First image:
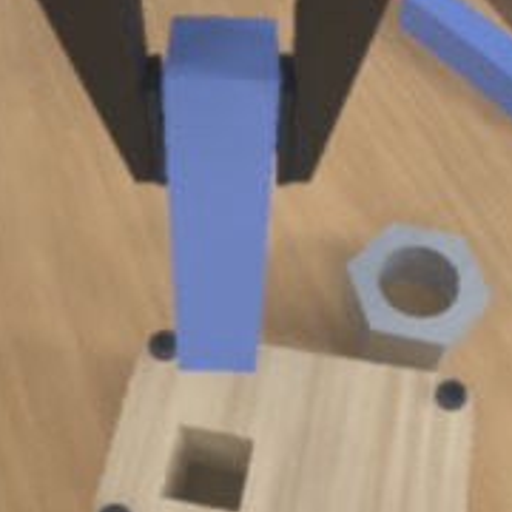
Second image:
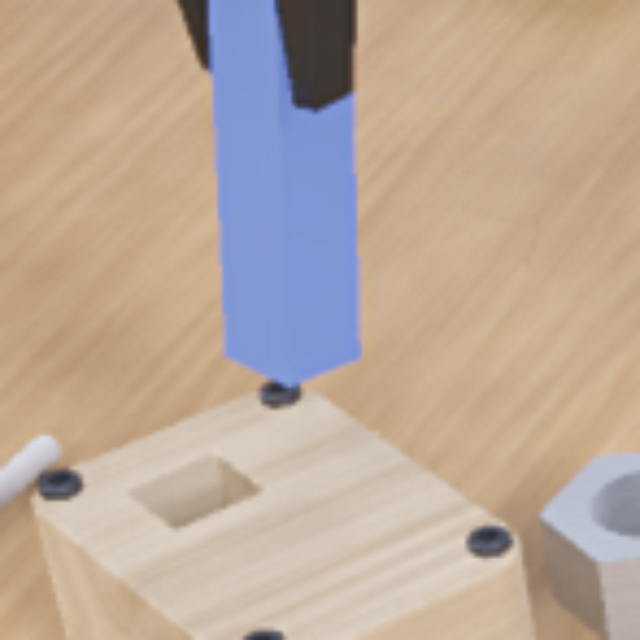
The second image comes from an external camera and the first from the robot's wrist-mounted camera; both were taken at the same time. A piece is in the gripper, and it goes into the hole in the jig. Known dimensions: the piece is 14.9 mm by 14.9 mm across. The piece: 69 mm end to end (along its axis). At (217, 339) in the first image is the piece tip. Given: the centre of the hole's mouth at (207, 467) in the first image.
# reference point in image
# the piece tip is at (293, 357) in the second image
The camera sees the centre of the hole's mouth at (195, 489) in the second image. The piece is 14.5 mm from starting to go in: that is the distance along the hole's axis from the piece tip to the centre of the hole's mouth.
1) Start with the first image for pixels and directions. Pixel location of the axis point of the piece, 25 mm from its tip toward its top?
(218, 257)

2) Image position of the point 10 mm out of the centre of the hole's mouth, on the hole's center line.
(204, 451)

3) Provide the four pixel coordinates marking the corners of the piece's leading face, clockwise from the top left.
(182, 308), (255, 310), (255, 372), (177, 370)

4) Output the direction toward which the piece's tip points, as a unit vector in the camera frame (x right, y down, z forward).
[-0.04, 0.67, 0.74]

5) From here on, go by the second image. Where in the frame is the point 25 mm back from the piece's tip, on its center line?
(288, 215)

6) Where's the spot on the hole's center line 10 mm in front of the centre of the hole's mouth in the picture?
(183, 436)

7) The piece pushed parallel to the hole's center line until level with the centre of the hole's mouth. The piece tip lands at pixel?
(308, 433)

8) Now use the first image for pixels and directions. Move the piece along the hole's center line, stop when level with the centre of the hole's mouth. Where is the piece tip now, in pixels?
(220, 369)

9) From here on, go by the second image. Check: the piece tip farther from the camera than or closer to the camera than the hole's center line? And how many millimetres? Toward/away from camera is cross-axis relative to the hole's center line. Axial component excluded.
10.8 mm farther

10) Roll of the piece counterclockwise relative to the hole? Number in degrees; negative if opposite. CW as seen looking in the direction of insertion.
11

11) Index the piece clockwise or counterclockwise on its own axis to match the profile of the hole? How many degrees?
11 degrees clockwise

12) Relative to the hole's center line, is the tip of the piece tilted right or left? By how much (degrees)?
8 degrees left

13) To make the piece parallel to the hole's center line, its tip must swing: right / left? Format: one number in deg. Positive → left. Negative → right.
-8

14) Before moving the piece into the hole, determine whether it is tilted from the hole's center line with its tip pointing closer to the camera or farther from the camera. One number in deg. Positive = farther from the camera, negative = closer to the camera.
-2

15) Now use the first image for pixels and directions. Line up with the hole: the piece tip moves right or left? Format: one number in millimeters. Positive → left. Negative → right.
5.5

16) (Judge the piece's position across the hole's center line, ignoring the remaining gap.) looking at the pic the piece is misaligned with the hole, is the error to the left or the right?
to the right

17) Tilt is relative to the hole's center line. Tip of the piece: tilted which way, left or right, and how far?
4° to the left

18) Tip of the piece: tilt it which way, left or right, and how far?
4° to the right
